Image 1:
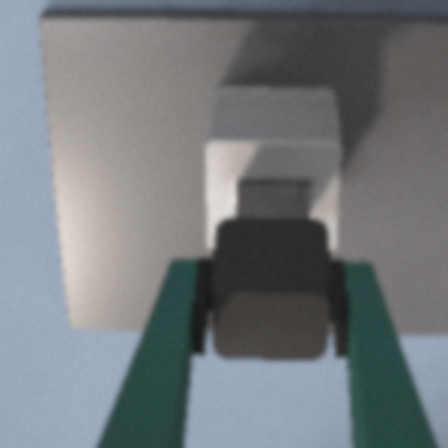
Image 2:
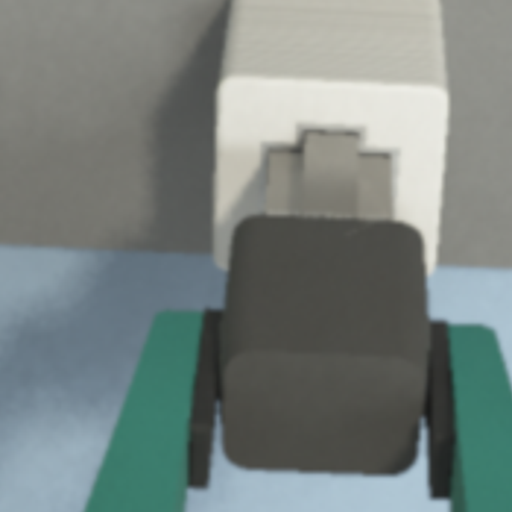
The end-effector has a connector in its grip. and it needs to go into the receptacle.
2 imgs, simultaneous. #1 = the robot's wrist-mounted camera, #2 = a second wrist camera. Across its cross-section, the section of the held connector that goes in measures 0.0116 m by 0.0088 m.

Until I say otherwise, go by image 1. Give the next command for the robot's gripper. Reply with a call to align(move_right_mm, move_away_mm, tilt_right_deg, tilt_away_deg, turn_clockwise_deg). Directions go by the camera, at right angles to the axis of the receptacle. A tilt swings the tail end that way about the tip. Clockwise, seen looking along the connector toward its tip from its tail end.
align(0.1, 0.0, 0, 0, 0)
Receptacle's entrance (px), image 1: [272, 199]
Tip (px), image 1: [272, 200]
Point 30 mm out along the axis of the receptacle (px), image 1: [271, 308]
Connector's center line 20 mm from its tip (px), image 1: [271, 269]
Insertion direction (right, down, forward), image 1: [0.01, -0.45, 0.89]
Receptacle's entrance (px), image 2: [328, 182]
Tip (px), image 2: [329, 183]
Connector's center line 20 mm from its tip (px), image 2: [325, 307]
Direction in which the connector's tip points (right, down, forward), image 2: [0.00, -0.35, 0.94]
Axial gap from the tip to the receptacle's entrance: 0.02 cm
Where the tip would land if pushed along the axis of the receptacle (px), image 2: [329, 182]
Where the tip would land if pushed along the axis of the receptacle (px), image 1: [272, 199]
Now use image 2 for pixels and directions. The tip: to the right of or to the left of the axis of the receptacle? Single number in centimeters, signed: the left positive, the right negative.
-0.01
